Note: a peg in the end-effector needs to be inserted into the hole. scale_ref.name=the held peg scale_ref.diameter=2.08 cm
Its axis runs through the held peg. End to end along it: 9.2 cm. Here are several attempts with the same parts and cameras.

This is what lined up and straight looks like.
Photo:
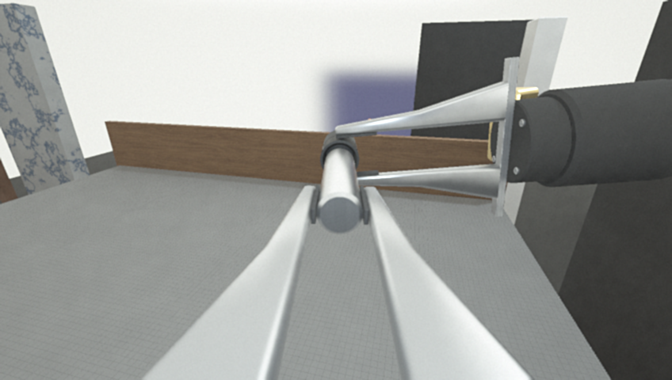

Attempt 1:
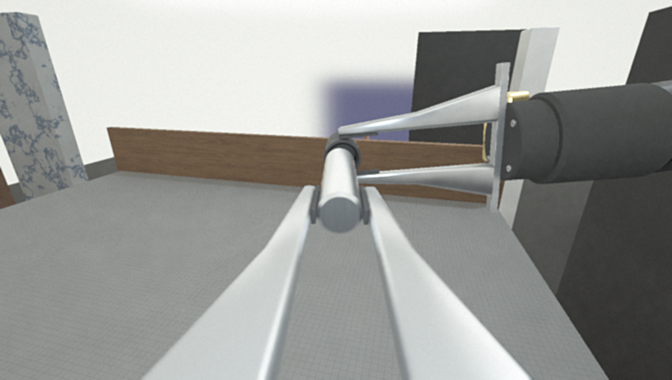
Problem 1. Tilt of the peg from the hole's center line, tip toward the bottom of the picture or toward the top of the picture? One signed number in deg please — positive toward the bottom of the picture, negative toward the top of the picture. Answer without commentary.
-1
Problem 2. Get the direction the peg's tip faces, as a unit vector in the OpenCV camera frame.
[0.01, -0.34, 0.94]

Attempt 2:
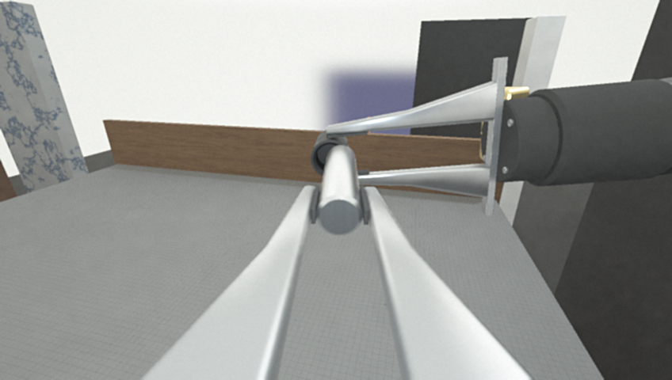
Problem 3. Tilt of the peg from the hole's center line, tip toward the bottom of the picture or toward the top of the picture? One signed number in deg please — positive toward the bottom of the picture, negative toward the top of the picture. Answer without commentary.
-2
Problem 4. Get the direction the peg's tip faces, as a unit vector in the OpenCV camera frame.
[0.02, -0.38, 0.93]

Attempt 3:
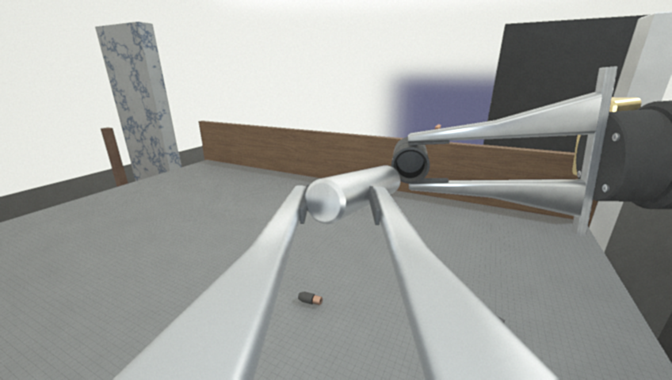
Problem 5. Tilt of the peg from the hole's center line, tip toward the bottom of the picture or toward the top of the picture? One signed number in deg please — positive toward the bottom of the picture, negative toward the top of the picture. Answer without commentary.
9
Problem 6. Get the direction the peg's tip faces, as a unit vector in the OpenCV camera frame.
[0.46, -0.14, 0.88]

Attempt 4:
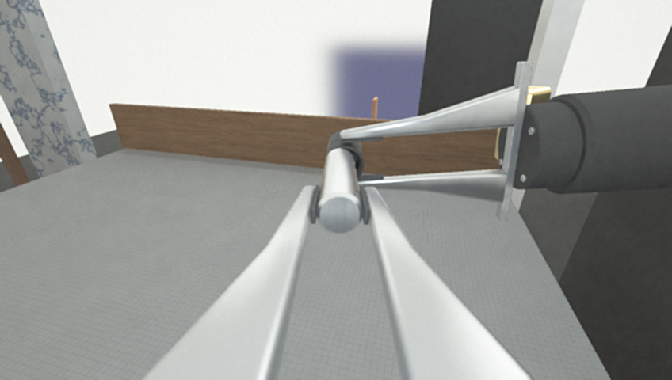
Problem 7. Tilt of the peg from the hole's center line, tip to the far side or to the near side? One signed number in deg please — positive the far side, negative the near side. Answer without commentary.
4
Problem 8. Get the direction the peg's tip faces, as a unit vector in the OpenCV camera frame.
[0.01, -0.34, 0.94]

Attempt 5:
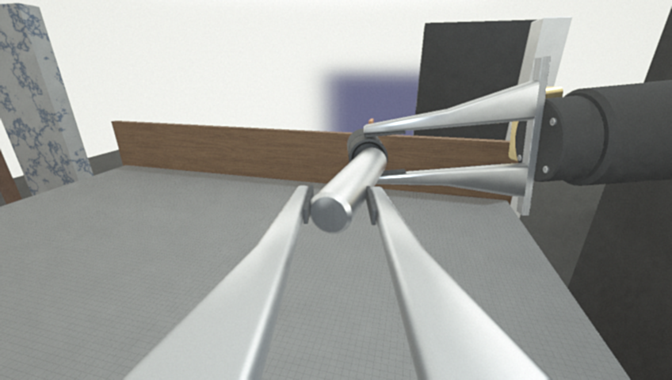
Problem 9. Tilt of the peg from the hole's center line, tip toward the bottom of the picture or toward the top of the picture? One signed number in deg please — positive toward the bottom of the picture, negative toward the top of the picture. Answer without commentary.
-1
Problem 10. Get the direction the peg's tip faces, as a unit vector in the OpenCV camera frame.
[0.32, -0.34, 0.88]

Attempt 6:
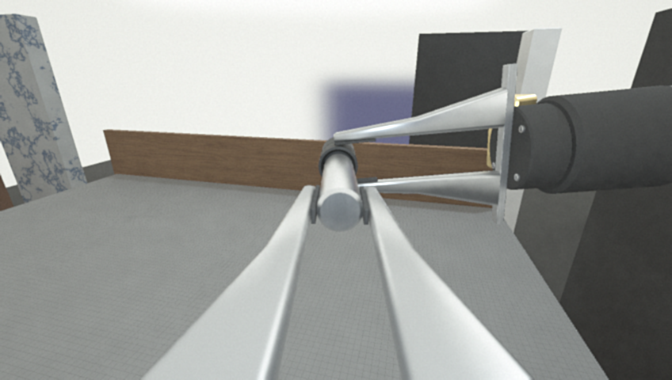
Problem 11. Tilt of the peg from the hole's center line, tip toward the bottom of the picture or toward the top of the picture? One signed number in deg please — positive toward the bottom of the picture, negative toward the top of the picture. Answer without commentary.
2
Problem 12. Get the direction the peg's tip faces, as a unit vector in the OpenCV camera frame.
[0.00, -0.28, 0.96]

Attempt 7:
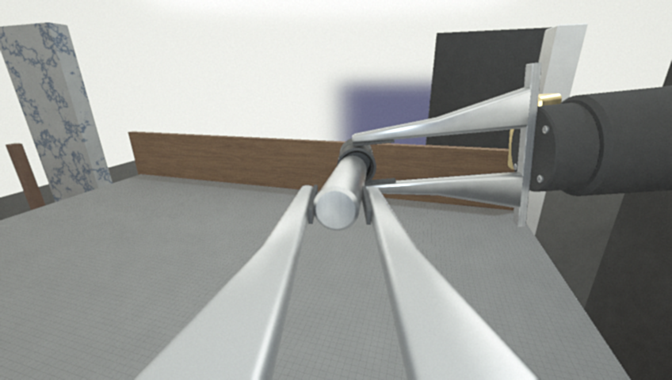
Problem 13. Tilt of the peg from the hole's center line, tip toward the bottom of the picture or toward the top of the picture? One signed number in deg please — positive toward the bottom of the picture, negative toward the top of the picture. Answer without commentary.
3
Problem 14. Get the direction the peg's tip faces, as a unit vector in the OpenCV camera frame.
[0.13, -0.26, 0.96]
